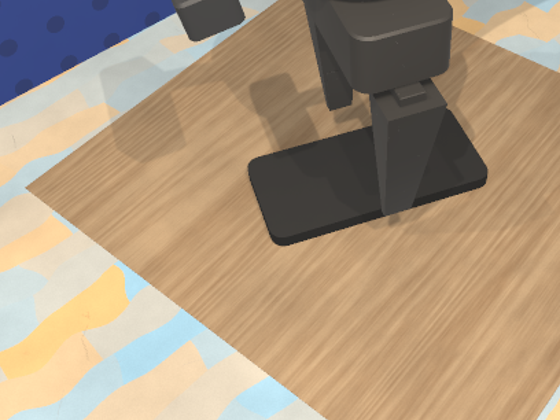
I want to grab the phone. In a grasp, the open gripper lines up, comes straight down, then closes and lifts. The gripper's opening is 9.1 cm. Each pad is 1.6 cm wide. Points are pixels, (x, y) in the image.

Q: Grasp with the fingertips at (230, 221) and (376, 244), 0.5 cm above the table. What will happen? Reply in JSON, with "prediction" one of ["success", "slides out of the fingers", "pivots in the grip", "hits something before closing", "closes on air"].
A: {"prediction": "slides out of the fingers"}
